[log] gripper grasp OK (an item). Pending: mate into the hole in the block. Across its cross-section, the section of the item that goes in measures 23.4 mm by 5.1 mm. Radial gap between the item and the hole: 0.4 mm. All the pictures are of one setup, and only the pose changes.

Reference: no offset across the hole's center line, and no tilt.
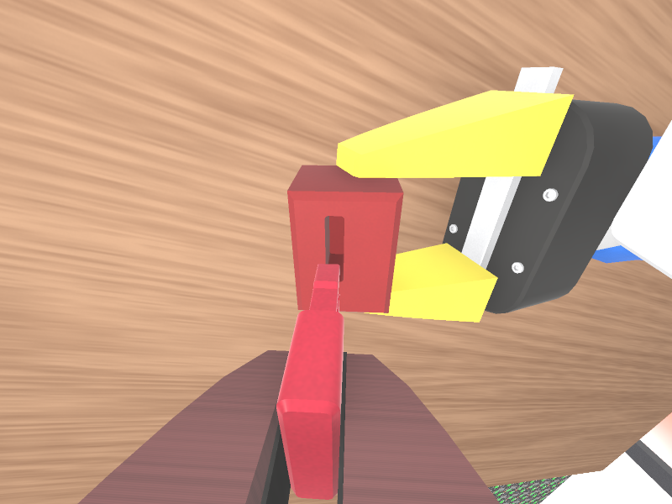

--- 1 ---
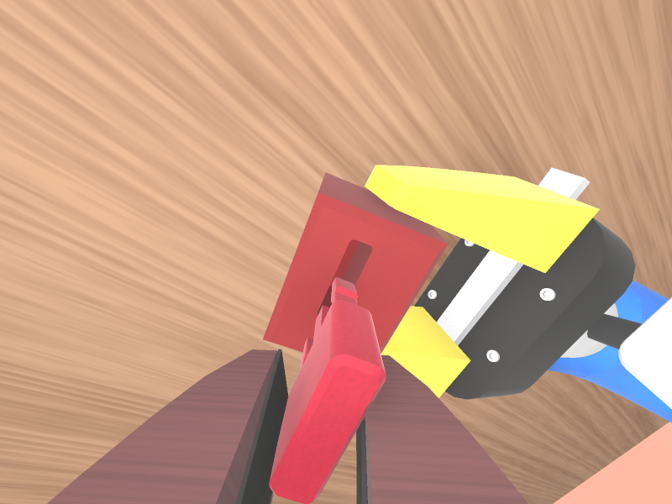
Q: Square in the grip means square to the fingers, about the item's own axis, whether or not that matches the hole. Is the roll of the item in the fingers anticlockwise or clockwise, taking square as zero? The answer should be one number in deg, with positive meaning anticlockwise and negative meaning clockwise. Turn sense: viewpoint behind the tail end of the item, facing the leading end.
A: -23
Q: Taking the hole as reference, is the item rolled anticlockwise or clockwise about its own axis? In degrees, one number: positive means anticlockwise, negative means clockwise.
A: -1
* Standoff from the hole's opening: 2.0 mm

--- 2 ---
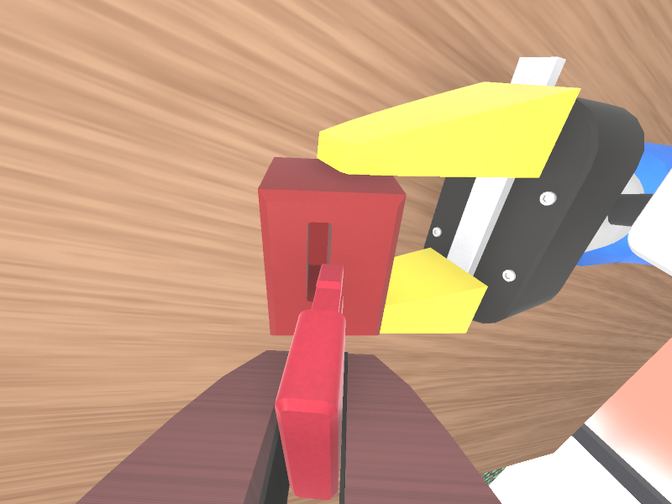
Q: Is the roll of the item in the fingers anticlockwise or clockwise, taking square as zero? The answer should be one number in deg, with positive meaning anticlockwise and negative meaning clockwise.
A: 0
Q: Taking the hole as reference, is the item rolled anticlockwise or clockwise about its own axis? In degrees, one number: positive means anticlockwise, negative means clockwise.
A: +3
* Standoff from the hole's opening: 5.6 mm

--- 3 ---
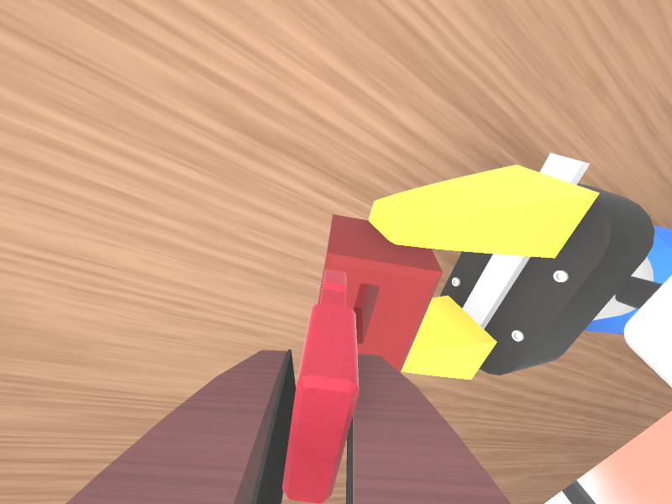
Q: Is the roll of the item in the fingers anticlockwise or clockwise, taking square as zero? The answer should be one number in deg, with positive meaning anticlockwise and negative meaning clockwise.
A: -9
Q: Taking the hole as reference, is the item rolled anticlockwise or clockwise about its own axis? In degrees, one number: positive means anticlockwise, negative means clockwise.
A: +1
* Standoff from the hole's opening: 11.6 mm

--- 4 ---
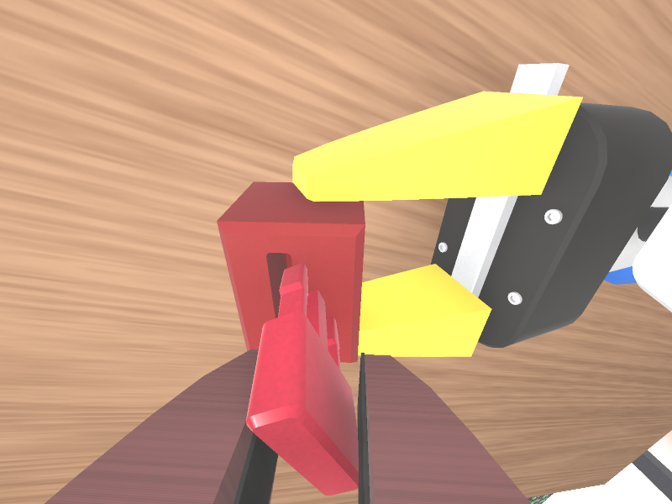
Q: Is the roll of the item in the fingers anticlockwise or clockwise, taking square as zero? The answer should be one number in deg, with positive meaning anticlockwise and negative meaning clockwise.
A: +21
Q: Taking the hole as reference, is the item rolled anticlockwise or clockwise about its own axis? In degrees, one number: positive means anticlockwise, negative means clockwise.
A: +21
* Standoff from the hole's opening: 1.1 mm

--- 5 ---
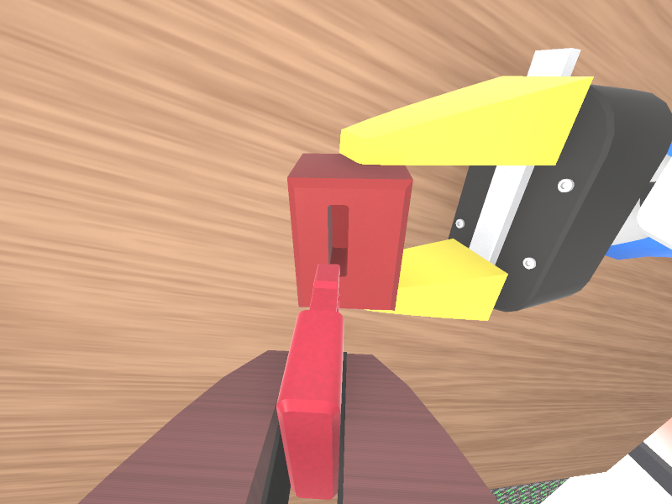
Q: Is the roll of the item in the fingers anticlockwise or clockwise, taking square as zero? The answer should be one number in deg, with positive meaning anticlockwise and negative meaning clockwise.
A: 0
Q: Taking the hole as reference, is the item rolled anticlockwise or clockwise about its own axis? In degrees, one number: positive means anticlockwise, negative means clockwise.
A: 0
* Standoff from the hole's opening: 19.0 mm
